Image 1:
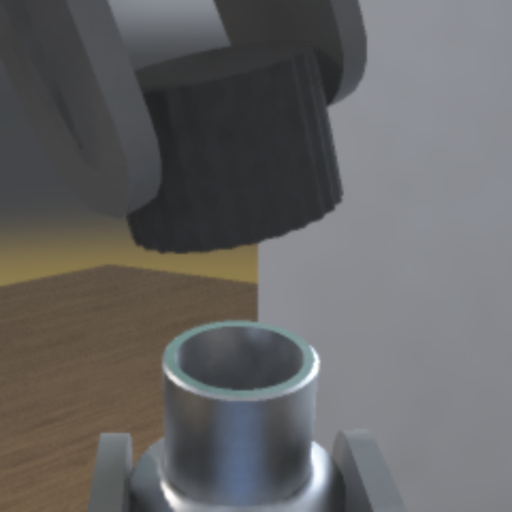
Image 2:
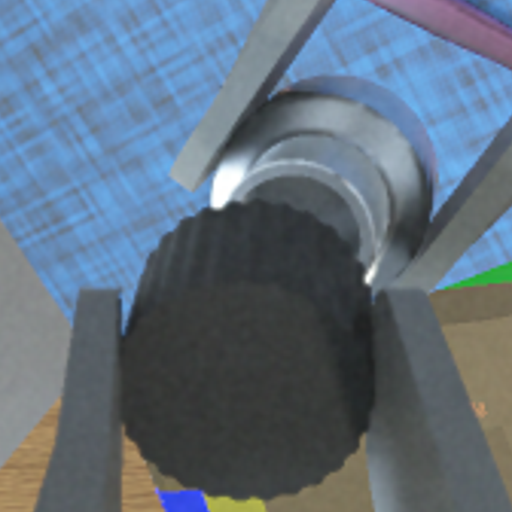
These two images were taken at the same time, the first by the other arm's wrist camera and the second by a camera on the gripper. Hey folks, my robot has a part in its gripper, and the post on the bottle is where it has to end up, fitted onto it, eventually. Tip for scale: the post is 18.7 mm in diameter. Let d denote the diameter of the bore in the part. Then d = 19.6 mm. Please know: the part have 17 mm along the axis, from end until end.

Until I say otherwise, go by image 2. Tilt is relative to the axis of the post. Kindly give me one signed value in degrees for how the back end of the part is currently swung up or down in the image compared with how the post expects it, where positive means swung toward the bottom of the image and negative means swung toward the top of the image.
+11°

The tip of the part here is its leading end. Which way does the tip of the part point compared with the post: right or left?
Left

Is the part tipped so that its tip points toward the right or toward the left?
Its tip points toward the left.

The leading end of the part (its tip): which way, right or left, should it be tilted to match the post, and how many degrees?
Right, 7°

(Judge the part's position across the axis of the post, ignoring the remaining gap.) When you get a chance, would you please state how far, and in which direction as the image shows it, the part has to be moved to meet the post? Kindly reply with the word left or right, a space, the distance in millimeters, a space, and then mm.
right 1 mm

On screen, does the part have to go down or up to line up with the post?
Up

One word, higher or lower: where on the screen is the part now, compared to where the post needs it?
lower
